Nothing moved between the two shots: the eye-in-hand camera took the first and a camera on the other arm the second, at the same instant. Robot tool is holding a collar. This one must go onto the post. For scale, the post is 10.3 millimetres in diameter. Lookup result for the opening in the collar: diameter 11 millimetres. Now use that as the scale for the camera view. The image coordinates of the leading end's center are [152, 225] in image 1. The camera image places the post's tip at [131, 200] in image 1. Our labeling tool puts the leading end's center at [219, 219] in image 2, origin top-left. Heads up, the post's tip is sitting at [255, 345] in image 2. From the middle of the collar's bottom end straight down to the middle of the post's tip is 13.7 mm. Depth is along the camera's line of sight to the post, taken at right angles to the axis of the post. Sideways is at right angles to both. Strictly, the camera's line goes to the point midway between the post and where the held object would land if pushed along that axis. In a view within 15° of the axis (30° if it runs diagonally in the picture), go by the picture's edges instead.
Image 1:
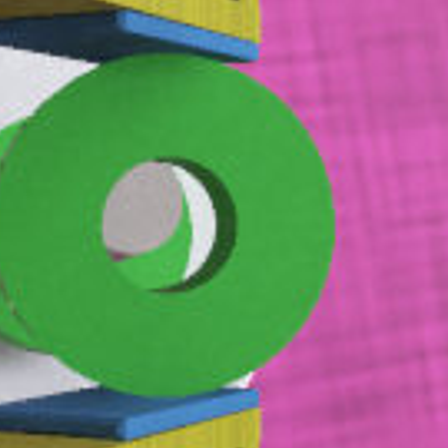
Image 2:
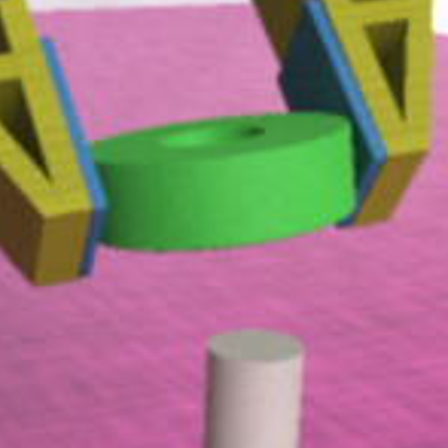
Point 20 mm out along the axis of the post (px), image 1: [191, 169]
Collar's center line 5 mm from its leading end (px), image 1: [162, 225]
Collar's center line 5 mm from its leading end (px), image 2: [215, 171]
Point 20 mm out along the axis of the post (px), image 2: [264, 160]
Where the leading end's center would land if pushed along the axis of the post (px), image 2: [214, 343]
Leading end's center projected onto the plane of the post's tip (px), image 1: [115, 241]

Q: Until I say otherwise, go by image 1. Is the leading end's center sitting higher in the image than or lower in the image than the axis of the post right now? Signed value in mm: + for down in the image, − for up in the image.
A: 3

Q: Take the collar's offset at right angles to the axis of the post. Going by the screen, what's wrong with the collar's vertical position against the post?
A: It's low

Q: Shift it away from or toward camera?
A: Away

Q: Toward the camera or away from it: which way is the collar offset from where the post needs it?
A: Toward

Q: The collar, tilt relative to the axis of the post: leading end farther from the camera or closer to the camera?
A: Farther

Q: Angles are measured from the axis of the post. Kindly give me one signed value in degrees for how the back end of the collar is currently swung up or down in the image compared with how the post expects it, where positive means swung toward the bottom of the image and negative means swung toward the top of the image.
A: +3°

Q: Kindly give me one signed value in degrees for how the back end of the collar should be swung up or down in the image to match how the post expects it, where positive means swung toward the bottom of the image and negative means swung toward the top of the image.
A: -3°

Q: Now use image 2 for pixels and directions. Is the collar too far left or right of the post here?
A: left

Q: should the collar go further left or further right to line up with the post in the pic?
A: further right

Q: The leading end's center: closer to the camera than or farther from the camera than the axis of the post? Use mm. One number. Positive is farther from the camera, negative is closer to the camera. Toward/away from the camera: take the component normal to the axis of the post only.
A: 0

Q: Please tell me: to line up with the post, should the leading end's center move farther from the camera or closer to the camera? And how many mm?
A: 0 mm
